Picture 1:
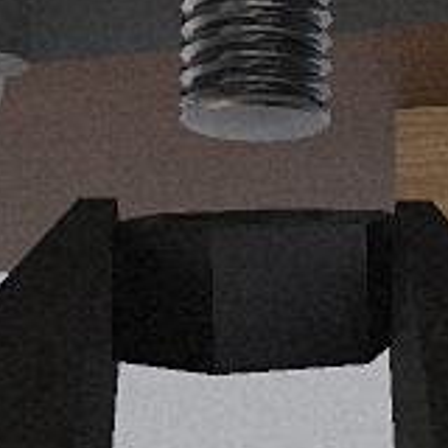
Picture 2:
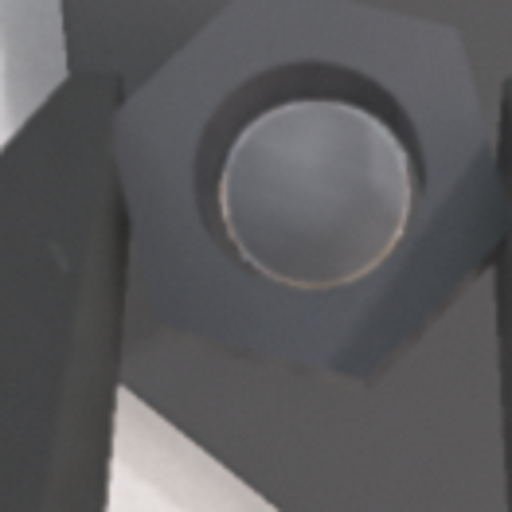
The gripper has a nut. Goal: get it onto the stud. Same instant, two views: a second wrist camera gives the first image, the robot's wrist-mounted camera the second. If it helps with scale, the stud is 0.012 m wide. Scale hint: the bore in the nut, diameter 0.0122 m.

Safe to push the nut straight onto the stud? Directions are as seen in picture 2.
No. Swing the nut's back end 14° down in the image, pivoting on its leading end. Then push it straight on.
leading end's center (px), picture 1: [254, 216]
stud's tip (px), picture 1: [255, 124]
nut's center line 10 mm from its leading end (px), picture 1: [257, 348]
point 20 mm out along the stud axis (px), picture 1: [252, 388]
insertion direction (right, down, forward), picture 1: [0.00, -0.98, 0.20]
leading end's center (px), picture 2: [315, 205]
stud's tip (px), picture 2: [315, 194]
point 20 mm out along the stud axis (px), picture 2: [315, 226]
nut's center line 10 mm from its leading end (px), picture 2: [309, 174]
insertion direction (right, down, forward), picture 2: [-0.05, -0.02, 1.00]
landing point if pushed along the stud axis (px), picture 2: [315, 195]
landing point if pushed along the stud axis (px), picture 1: [255, 123]
